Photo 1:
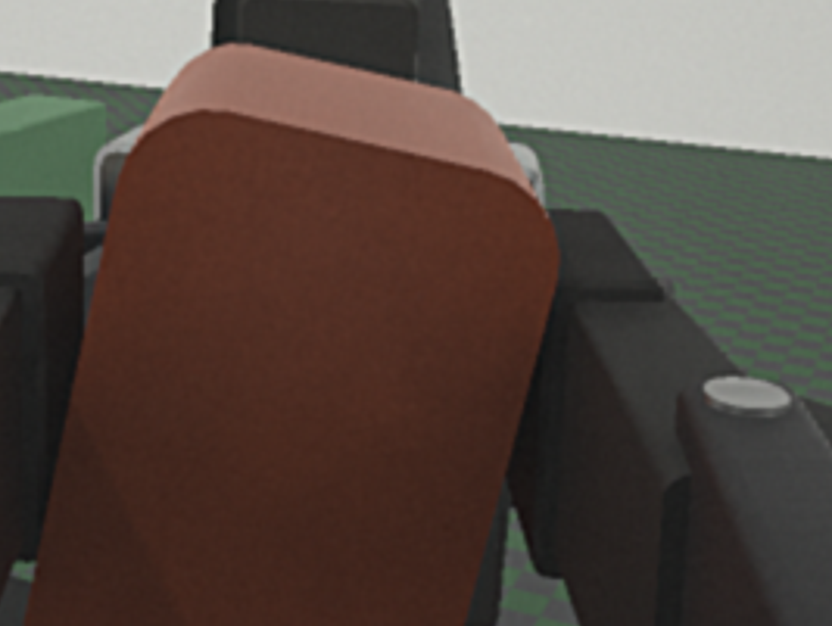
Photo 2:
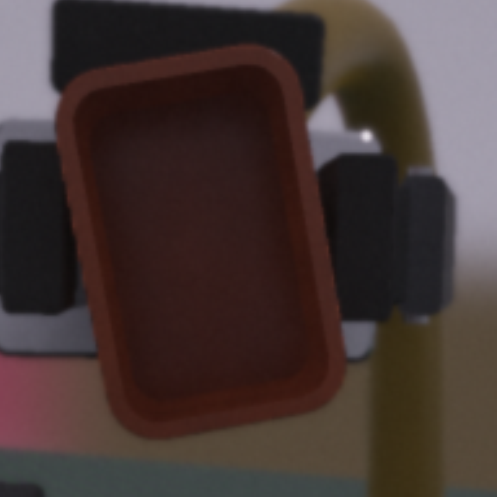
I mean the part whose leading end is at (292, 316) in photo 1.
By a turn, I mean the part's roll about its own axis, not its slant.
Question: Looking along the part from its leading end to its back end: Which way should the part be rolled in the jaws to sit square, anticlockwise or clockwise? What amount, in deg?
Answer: Clockwise, 12°
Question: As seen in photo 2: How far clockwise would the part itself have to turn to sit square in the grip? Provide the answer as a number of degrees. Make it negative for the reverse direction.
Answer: 12
